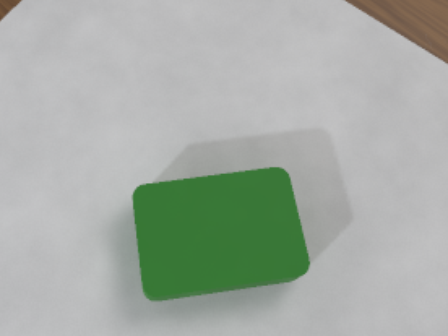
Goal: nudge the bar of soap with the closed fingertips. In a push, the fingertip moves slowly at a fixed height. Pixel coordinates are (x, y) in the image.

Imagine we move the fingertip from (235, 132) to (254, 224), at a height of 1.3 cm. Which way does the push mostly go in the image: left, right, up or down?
down

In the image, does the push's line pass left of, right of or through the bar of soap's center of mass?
Right of it

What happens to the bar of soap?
It slides, and turns clockwise by about 30° (seen from above).
